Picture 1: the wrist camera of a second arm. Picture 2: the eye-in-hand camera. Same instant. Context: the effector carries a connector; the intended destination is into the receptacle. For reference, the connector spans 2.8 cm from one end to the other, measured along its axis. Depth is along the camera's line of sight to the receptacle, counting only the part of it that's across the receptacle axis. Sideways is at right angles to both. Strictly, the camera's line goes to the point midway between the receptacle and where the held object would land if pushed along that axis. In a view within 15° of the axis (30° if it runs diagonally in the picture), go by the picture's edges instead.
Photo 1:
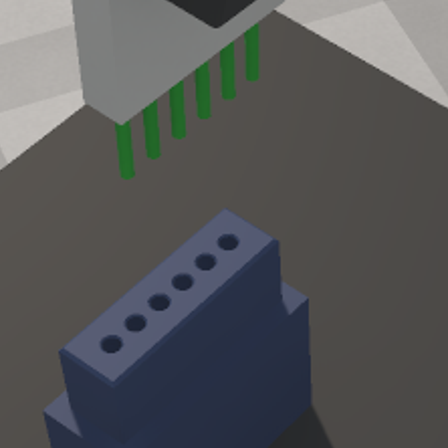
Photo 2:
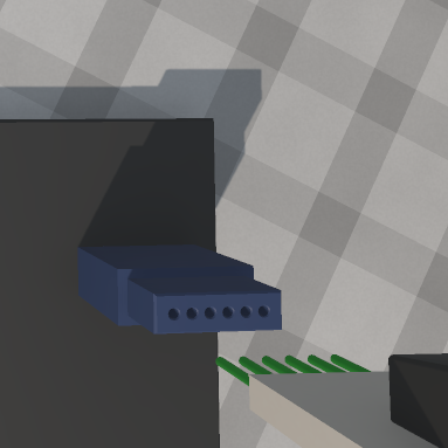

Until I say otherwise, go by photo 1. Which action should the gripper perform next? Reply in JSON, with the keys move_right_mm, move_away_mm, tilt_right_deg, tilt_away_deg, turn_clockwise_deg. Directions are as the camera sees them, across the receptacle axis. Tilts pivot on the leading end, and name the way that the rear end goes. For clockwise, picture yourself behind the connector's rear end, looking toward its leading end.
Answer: {"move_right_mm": -3.8, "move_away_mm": -3.4, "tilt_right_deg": -2, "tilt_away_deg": -1, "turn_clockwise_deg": 0}
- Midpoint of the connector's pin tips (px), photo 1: (191, 124)
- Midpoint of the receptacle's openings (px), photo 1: (171, 292)
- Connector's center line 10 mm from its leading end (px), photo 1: (187, 43)
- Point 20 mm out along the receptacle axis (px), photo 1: (153, 153)
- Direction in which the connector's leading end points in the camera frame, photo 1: [-0.07, 0.60, 0.79]
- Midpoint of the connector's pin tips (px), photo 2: (277, 360)
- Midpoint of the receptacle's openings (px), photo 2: (219, 312)
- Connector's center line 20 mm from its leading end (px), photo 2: (412, 436)
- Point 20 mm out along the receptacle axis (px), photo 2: (310, 359)
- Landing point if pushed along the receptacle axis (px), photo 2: (193, 312)
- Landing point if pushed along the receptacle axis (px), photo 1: (205, 263)
